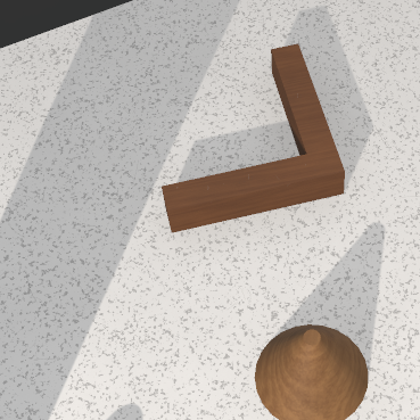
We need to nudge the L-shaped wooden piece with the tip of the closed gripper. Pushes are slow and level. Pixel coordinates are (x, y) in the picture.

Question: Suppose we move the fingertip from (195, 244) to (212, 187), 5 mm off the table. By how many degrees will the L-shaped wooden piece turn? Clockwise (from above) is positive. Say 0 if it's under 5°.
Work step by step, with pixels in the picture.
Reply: In the picture, it goes mostly up.
The center of mass is at (276, 152). Projected to the push's height, it's at (276, 159).
The push's line passes left of the center of mass.
Pushing up, left of the center of mass, turns it clockwise.
Answer: 22
